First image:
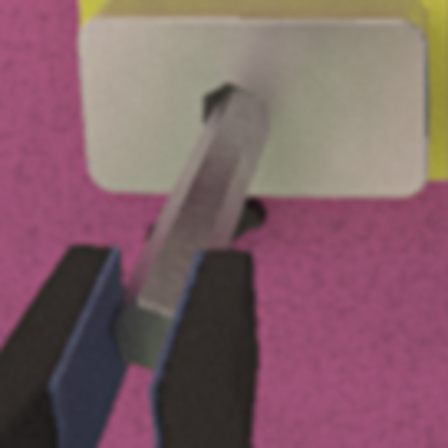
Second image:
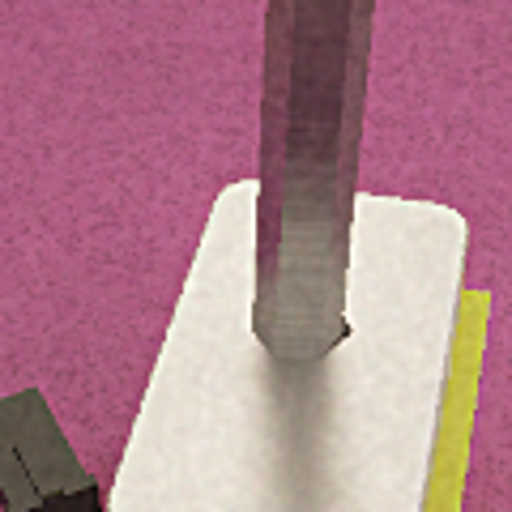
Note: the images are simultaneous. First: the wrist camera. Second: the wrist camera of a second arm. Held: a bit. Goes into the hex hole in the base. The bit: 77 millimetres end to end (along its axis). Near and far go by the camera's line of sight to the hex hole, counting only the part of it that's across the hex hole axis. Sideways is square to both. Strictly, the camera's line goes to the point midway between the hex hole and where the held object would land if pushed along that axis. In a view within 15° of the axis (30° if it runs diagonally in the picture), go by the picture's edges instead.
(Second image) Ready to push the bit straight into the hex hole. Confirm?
No. Twist the bit 11° clockwise, as seen from its back end. Move the bit 1.1 mm to the right and 2.0 mm away from the viewer. Then slide it straight in.
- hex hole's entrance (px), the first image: (229, 111)
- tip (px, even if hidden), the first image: (242, 117)
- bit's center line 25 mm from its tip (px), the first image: (219, 172)
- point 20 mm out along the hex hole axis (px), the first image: (210, 158)
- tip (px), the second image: (296, 336)
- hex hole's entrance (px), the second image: (307, 326)
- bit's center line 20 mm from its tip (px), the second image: (306, 189)
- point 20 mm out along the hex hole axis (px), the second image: (311, 179)
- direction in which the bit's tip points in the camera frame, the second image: [-0.10, 0.65, 0.75]
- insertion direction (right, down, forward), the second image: [-0.06, 0.66, 0.75]
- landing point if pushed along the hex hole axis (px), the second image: (296, 338)
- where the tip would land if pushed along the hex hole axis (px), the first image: (243, 116)

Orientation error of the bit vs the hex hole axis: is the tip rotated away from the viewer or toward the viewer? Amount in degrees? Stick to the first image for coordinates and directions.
2° away
